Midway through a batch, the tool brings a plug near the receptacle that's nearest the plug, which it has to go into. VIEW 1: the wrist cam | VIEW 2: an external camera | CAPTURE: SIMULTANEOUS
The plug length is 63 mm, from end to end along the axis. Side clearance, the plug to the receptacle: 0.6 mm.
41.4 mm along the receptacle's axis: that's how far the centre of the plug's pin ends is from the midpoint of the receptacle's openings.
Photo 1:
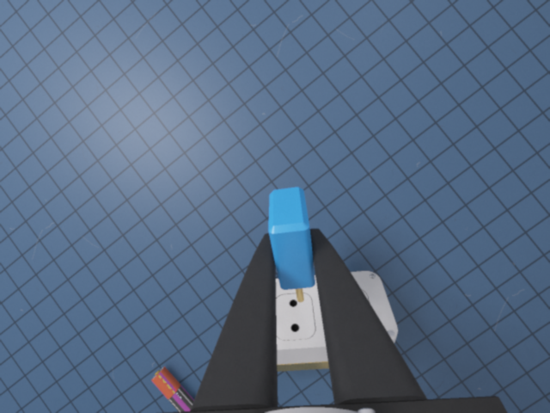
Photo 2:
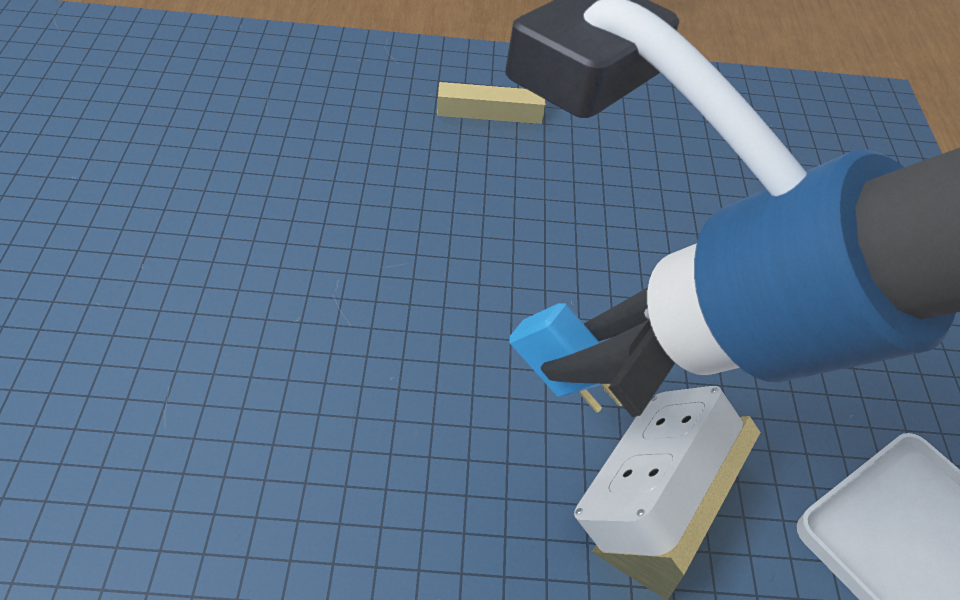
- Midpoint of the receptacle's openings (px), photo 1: (294, 315)
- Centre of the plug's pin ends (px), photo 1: (299, 287)
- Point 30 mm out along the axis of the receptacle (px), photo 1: (290, 292)
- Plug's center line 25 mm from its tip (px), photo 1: (295, 258)
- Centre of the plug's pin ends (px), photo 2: (610, 407)
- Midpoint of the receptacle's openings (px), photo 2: (640, 472)
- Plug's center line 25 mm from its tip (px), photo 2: (580, 373)
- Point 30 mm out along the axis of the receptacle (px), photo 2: (610, 432)
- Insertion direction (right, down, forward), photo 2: [0.58, 0.77, 0.26]
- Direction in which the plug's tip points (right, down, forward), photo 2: [0.66, 0.74, 0.17]
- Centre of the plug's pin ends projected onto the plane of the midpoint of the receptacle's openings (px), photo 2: (651, 463)
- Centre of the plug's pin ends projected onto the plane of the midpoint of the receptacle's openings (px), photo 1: (303, 319)

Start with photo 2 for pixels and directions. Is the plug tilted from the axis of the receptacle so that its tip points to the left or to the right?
Right

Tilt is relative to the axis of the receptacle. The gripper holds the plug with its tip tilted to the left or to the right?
The tip is tilted to the right.

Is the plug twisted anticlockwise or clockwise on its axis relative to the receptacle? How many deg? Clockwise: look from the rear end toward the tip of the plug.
0 deg

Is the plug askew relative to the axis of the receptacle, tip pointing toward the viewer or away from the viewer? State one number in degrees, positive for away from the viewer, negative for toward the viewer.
-5

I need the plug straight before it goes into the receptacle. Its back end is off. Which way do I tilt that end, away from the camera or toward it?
Toward the camera.

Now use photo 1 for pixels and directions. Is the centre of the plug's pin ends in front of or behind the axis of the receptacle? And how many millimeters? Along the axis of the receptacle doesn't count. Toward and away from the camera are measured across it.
4 mm in front

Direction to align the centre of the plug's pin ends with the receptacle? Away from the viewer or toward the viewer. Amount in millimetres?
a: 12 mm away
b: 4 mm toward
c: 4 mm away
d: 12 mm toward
c
